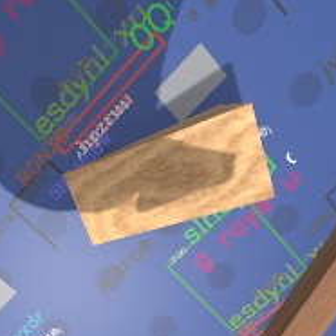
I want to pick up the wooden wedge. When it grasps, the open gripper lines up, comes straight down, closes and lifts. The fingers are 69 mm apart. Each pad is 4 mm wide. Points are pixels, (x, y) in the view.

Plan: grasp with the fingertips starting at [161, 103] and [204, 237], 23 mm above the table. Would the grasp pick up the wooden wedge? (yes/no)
yes
